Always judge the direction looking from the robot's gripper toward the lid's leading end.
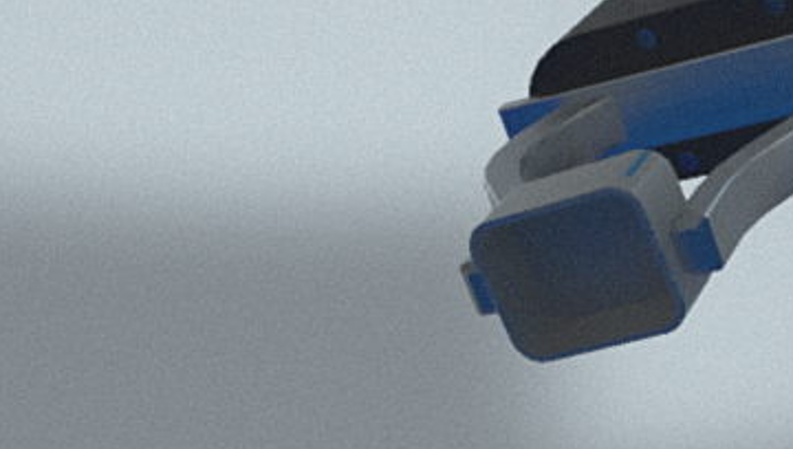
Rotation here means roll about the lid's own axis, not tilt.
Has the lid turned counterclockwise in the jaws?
no
